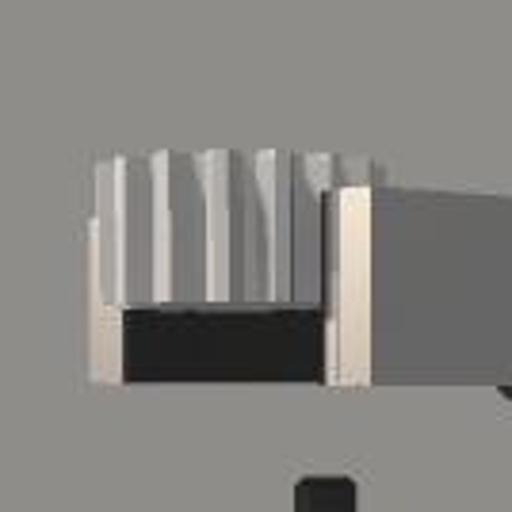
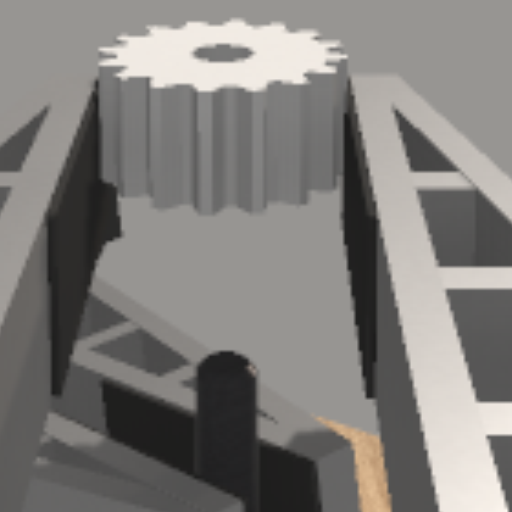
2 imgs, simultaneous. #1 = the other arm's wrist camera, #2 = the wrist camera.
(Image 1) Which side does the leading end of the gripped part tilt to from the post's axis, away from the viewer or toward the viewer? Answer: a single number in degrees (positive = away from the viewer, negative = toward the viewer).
0

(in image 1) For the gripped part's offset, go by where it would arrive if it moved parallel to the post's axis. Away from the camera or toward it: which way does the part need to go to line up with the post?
away

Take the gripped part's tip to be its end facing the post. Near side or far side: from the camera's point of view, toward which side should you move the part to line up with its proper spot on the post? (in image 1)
Far side
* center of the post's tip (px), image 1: [325, 477]
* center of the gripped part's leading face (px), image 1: [242, 306]
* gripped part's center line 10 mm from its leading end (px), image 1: [242, 192]
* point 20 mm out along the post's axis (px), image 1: [325, 262]
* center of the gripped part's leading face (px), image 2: [223, 166]
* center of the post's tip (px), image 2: [225, 362]
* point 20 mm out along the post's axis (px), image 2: [224, 165]
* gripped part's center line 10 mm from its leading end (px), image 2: [222, 72]
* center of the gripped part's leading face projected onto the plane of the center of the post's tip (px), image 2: [224, 309]
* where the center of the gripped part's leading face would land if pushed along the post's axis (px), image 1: [243, 484]
